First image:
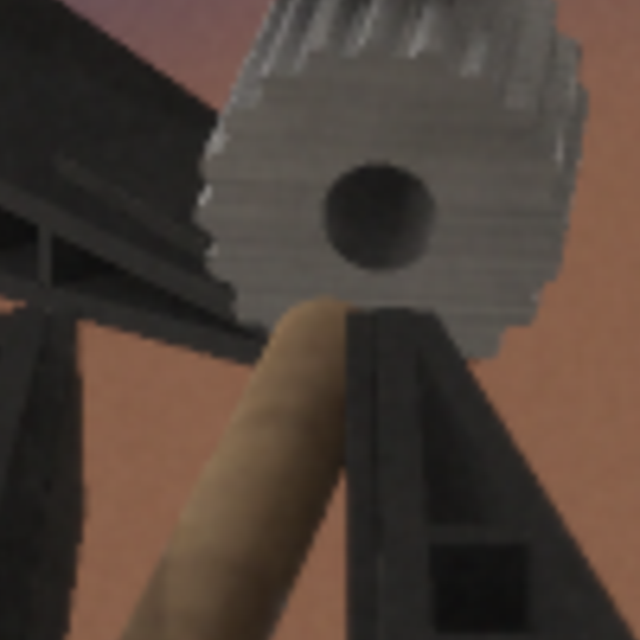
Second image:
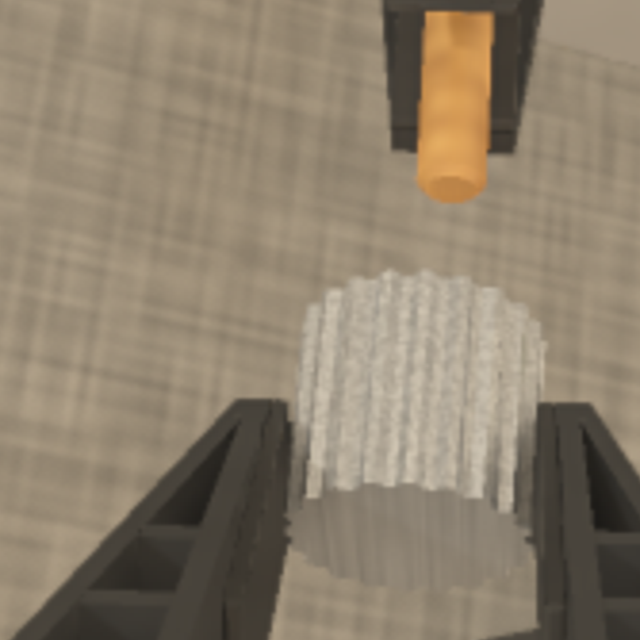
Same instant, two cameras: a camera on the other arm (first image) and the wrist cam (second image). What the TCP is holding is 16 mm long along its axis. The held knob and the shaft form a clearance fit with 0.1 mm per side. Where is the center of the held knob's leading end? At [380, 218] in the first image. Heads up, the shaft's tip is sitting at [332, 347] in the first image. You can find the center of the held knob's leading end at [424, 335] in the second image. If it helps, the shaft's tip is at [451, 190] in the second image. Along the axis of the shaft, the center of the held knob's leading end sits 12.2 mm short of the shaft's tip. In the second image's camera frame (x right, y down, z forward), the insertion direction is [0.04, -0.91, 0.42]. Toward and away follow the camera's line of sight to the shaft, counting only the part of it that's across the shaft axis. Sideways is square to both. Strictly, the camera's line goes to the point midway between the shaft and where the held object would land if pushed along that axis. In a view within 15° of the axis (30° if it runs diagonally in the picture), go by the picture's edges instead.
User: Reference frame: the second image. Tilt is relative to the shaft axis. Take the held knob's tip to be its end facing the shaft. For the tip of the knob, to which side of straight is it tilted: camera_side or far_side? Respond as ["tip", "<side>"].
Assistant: ["tip", "far_side"]
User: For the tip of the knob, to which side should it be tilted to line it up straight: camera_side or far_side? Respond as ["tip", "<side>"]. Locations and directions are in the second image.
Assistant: ["tip", "camera_side"]
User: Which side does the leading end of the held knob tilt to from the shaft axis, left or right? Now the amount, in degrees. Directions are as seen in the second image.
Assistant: 2° right
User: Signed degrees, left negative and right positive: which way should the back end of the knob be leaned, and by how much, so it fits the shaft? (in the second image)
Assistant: +2°
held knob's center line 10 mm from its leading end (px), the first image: [403, 141]
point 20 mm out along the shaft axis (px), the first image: [405, 190]
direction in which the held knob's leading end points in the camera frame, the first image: [-0.13, 0.41, -0.90]
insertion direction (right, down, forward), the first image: [-0.18, 0.38, -0.91]
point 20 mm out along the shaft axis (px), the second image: [440, 433]
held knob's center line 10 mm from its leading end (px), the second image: [414, 458]
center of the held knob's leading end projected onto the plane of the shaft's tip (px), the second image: [431, 189]
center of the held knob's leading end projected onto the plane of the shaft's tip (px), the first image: [333, 316]
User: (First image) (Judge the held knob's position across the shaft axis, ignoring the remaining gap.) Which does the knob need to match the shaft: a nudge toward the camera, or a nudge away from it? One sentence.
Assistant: It needs a nudge away from the camera.
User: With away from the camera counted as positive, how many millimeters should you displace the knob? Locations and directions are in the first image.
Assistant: 1.4 mm
